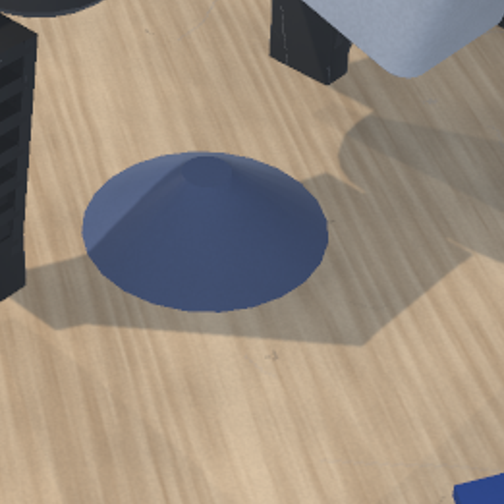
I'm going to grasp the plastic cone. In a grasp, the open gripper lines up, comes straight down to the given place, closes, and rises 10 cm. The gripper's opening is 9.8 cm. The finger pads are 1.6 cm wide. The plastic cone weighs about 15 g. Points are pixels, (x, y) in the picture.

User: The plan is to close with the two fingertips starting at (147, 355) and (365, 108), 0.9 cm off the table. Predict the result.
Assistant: It slips out of the fingers as they lift.
